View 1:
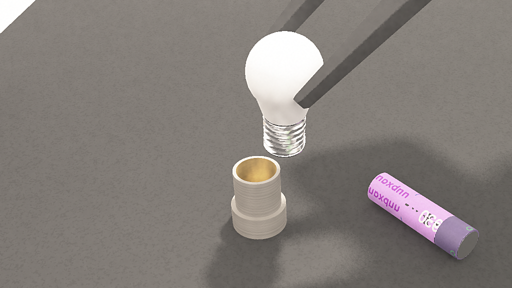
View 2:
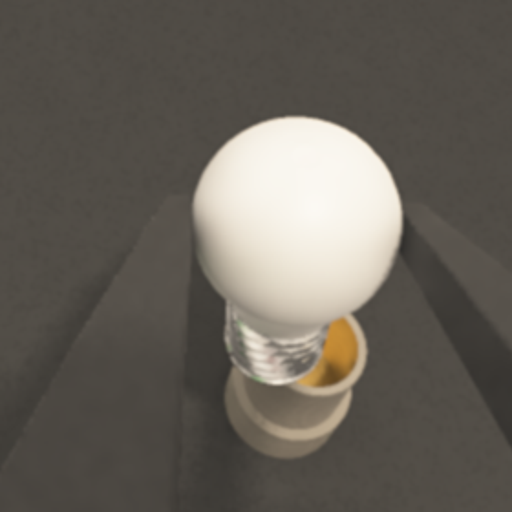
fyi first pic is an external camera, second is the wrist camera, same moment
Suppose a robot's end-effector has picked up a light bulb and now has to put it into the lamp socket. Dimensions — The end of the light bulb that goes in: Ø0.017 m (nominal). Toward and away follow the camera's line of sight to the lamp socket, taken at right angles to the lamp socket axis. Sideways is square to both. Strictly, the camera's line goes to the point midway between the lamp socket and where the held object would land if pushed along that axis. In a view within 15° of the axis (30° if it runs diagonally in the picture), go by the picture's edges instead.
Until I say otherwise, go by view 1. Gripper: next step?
Tilt the light bulb's upper end 7° to the far side, pivoting on its lower end. Move the light bulb 12.2 mm left and 6.2 mm to the far side. Then push it straight in.
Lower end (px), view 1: (284, 144)
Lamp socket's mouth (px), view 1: (256, 169)
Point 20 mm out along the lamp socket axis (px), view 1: (253, 130)
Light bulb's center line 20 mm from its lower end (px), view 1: (284, 105)
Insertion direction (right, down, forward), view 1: [0.06, 0.83, 0.56]
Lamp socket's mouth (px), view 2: (313, 343)
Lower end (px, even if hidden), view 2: (274, 340)
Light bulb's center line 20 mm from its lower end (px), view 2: (285, 279)
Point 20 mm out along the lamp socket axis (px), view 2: (341, 293)
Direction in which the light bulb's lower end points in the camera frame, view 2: [-0.03, 0.62, 0.79]
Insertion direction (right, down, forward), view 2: [-0.15, 0.58, 0.80]
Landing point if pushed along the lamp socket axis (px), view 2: (256, 378)
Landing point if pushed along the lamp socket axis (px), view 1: (285, 177)
